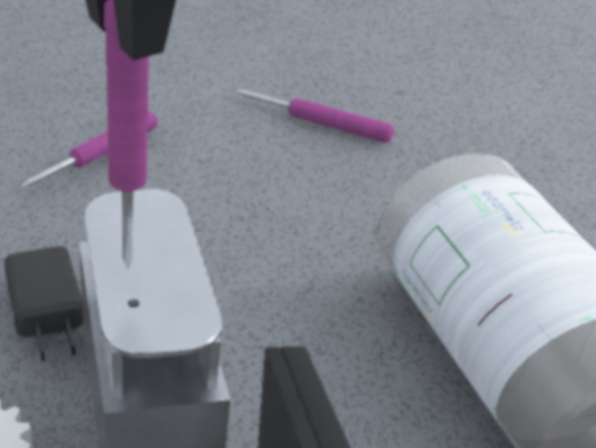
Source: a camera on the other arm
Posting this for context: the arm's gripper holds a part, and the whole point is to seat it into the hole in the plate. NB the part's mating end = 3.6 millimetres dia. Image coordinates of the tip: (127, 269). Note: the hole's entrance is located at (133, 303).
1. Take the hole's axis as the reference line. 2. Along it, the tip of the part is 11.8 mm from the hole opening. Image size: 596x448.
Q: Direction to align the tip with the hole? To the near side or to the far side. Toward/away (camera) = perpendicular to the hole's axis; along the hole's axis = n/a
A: Near side
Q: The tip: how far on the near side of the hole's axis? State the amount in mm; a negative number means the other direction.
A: -3.3
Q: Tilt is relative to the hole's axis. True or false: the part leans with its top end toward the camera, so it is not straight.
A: True
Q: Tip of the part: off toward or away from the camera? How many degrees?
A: Away, 2.9°
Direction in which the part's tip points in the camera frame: [0.02, 0.77, 0.63]
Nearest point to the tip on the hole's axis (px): (133, 276)
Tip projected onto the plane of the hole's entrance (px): (128, 296)
